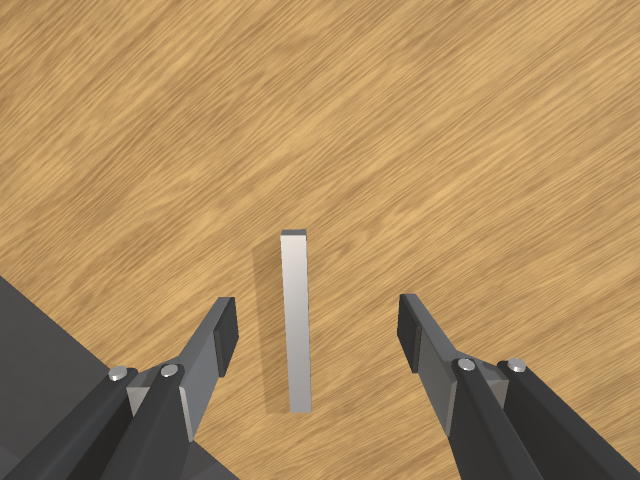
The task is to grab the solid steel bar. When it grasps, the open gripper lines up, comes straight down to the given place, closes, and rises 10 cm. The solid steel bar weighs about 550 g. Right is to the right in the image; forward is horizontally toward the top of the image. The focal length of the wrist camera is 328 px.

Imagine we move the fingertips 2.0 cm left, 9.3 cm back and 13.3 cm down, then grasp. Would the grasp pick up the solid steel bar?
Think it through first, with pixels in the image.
Open fingertips: (256, 328) and (335, 327)
Their height above the table: 1.3 cm
Way in: clear.
The fingers overlap it by 0.5 cm from their tips.
Width at the pads: 2.1 cm
Once gripped, the pads press on it head-on.
Weight: about 550 g
Center of mass: (297, 327), 0.2 cm horizontally from the middle of where it's gripped
The pads can hold that.
Answer: Yes.

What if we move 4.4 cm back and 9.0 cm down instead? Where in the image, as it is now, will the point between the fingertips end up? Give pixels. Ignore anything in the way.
(316, 303)

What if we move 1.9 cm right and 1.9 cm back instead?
(357, 351)
